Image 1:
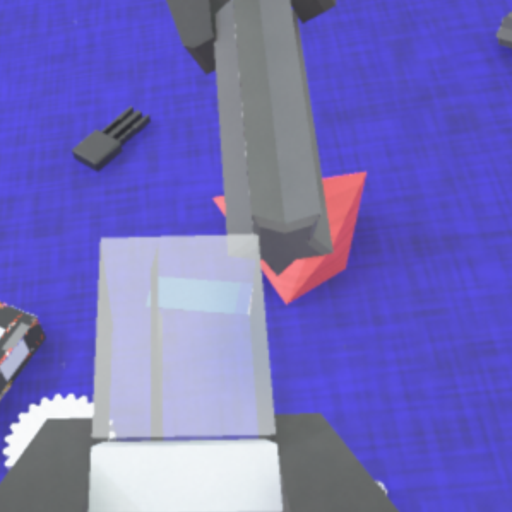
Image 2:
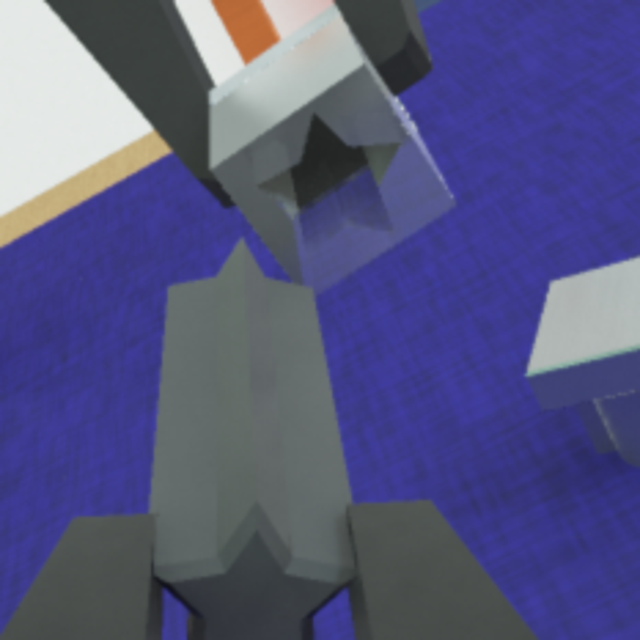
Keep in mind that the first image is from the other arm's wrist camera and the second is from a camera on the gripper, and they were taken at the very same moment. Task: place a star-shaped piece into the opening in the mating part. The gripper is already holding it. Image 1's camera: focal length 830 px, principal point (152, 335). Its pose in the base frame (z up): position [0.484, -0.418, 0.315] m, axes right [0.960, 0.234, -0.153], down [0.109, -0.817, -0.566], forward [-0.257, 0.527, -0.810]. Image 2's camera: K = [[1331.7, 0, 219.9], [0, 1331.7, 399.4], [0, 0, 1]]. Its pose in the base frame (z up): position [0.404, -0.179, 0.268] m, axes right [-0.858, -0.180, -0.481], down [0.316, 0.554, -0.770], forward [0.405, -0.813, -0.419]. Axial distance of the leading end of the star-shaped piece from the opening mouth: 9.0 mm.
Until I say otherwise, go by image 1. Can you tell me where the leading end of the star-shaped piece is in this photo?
(282, 248)

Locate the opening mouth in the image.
(180, 281)

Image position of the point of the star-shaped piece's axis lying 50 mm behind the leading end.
(261, 55)

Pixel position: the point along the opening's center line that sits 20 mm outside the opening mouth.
(178, 190)

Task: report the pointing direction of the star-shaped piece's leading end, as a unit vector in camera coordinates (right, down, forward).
[0.00, 0.84, -0.54]

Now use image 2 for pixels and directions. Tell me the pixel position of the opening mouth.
(334, 187)

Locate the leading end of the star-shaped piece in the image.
(239, 305)

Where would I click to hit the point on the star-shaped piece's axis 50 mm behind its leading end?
(249, 499)

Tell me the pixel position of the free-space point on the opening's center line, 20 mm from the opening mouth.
(348, 238)

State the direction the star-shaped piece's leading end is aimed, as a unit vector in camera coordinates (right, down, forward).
[0.00, -0.43, 0.90]

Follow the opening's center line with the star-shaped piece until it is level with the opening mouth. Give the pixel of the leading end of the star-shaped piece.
(238, 280)

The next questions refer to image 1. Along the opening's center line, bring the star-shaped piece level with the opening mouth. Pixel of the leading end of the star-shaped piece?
(287, 290)

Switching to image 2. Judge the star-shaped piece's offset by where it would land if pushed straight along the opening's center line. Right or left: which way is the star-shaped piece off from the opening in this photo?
It's off to the left.

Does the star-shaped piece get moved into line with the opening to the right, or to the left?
right

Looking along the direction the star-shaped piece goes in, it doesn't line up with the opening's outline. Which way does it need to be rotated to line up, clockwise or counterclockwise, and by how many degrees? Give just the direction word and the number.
counterclockwise 18

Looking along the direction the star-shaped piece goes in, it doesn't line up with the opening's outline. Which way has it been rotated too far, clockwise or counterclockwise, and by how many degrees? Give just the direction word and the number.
clockwise 18

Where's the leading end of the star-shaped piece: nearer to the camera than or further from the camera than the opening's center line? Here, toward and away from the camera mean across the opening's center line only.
further
